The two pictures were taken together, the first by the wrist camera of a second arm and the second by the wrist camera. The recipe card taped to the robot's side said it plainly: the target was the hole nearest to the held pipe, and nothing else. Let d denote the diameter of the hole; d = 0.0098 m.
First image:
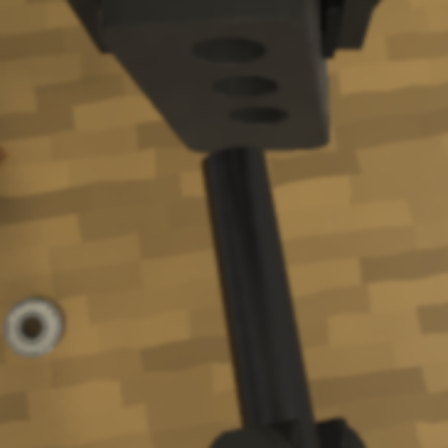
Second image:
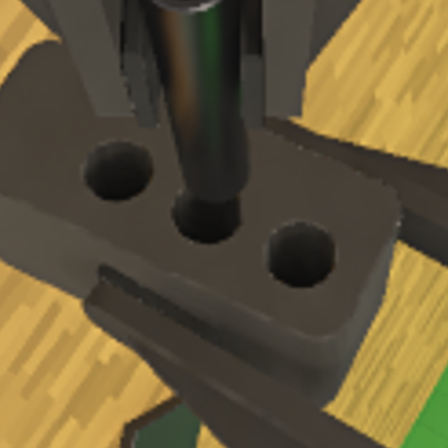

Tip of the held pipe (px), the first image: (232, 158)
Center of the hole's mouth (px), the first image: (244, 87)
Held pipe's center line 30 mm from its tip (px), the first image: (271, 380)
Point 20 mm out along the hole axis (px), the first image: (244, 226)
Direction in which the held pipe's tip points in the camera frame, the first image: [-0.18, -0.89, 0.43]
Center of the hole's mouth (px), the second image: (207, 211)
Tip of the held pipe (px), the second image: (216, 169)
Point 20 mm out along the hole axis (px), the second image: (202, 142)
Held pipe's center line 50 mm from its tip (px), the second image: (195, 27)
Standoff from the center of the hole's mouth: 10.7 mm
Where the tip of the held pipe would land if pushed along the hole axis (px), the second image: (218, 204)
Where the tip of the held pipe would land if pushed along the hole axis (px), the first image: (233, 86)
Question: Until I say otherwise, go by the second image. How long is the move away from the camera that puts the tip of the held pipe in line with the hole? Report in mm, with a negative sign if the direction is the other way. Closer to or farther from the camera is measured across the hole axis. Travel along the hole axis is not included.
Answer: -0.9
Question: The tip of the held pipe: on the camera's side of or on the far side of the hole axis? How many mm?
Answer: Far side, 0.9 mm
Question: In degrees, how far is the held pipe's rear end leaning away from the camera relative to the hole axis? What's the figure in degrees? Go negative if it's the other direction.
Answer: -11
